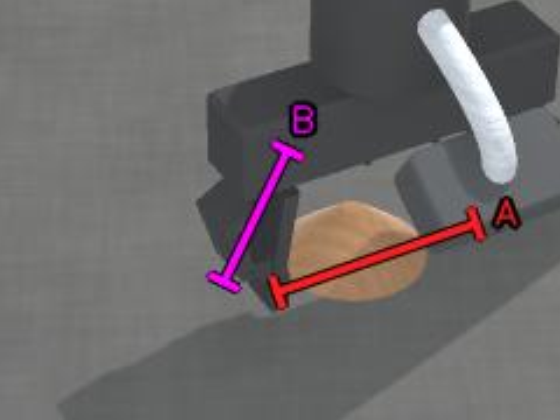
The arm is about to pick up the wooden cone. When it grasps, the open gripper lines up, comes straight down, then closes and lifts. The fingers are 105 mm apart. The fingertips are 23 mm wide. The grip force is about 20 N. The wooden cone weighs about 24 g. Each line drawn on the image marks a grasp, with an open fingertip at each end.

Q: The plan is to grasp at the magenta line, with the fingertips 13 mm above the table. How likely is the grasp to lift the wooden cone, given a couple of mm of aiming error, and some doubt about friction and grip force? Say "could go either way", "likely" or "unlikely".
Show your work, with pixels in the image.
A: Open fingertips: (223, 281) and (287, 150)
Way in: clear.
Between the pads: nothing. They close 12 mm short of it.
Answer: unlikely
